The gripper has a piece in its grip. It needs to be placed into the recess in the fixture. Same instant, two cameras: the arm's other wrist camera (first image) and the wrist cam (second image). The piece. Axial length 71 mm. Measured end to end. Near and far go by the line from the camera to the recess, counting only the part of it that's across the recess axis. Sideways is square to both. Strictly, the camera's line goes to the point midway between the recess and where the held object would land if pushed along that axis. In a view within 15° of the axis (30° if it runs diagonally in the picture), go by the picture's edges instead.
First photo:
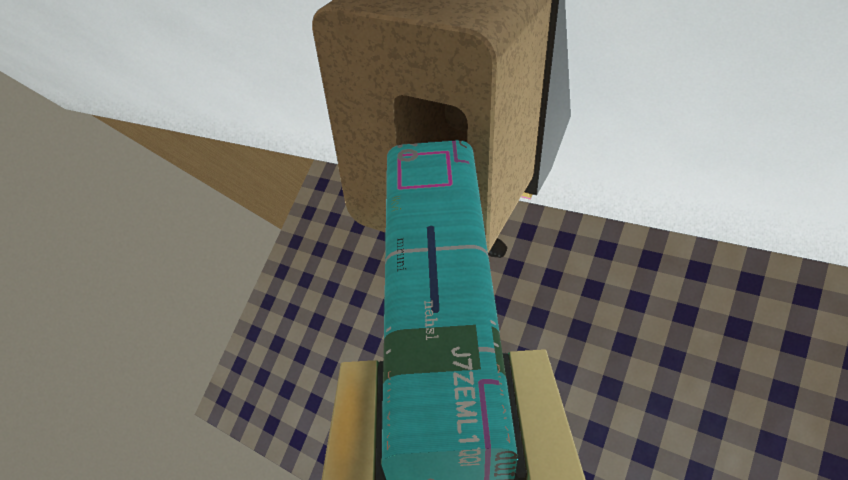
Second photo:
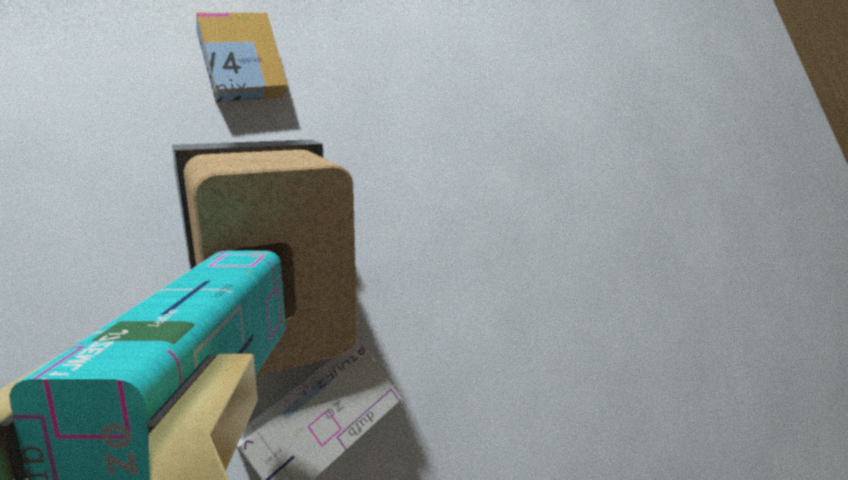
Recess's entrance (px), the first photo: (430, 147)
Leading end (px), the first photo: (432, 186)
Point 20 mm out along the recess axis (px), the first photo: (393, 192)
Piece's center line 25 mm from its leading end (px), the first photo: (437, 264)
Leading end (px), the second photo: (249, 295)
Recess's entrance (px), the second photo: (262, 285)
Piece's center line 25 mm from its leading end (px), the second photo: (213, 331)
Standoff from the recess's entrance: 11.4 mm
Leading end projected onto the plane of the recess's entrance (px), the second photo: (242, 281)
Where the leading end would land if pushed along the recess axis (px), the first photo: (451, 161)

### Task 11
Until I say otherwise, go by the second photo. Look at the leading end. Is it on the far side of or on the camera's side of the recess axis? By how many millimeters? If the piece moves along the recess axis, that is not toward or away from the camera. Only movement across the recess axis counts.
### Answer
4.4 mm to the camera's side

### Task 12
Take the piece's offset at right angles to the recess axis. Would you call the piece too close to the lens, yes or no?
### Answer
Yes

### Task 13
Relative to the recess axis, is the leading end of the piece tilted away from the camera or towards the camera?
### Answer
Away

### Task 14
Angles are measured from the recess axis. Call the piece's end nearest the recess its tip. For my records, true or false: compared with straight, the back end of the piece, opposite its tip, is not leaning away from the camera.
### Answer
True

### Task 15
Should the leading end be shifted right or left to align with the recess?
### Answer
Right

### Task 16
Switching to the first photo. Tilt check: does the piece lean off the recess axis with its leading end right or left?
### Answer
Left

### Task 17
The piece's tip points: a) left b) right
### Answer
a
